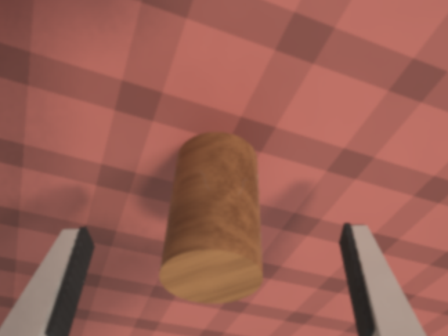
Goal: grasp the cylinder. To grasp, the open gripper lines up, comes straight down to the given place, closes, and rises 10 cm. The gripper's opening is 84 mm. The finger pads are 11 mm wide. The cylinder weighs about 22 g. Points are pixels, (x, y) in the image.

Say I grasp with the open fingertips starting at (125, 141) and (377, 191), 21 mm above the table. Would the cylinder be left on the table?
Yes.
